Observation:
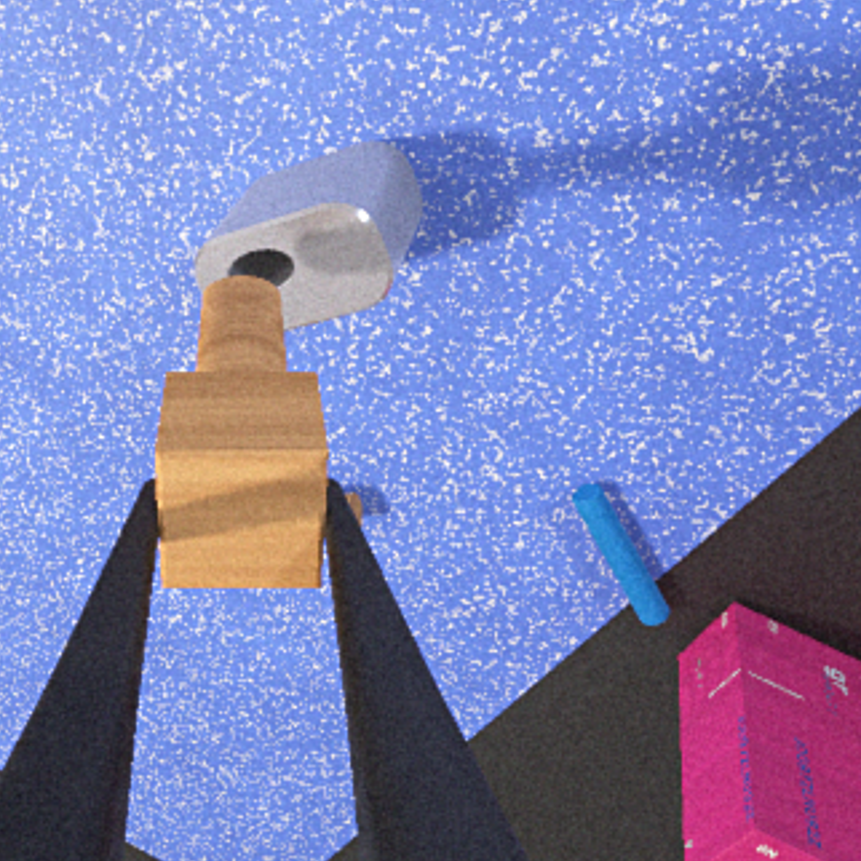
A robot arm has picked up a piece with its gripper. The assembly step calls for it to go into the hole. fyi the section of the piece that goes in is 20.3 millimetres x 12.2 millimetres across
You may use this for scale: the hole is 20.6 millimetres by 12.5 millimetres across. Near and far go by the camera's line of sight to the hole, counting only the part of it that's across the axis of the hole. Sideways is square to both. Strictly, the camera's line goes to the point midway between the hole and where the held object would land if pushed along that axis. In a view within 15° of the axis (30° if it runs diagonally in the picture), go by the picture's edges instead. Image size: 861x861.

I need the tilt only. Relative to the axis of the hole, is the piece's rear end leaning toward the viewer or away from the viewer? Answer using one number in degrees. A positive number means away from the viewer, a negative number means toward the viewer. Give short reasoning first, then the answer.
Tip at [241, 297]
50 mm back along its center line: [241, 386]
If it were straight, that would be at [171, 403]
The difference has a component of 45.0 px toward the viewer
At about 3.56 px/mm, that's 45.0 / 3.56 = 12.6 mm
Its rear end leans asin(12.6 / 50) = 15° that way, so its tip points away from the viewer
=> -15
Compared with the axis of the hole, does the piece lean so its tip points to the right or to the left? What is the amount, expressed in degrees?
left, 12°
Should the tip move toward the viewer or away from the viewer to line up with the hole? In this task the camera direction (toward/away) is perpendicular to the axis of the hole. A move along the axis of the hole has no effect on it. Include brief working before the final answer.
Tip at [241, 297], hole at [260, 271]
Gap along the axis ≈ 25.1 mm
Pushed straight in, it lands at [269, 255]
Its miss has a component of 18.7 px toward the viewer
Scale that way ≈ 3.1 px/mm
Offset = 18.7 / 3.1 = 6.0 mm
=> away
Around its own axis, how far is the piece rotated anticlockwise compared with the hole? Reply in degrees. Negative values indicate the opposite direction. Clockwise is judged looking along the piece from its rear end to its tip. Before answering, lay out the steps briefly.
Across its tip, its midline runs from [202, 297] to [280, 297]
Matched to the hole, that would run from [206, 312] to [277, 282]
So it's rolled about 24° clockwise
=> -24
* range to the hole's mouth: 28.5 cm
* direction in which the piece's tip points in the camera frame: [0.00, -0.50, 0.86]
